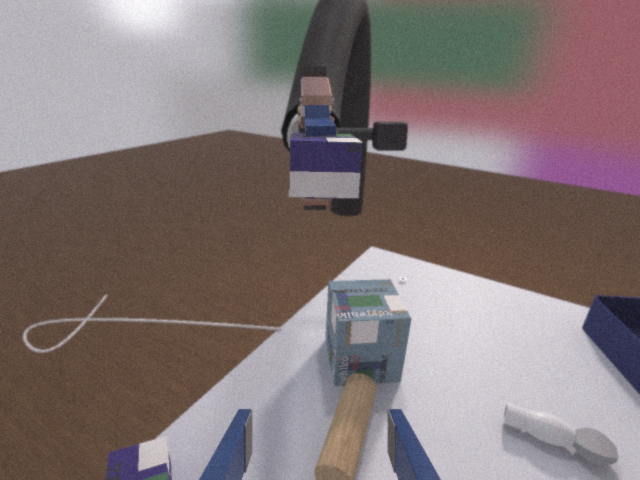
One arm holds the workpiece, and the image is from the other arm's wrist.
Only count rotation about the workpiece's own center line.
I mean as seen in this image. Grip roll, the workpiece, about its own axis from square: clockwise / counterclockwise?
Clockwise
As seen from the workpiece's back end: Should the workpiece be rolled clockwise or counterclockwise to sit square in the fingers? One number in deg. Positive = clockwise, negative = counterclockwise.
+1.8
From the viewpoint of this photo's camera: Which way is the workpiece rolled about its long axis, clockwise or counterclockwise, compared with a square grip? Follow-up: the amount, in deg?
1.8° clockwise
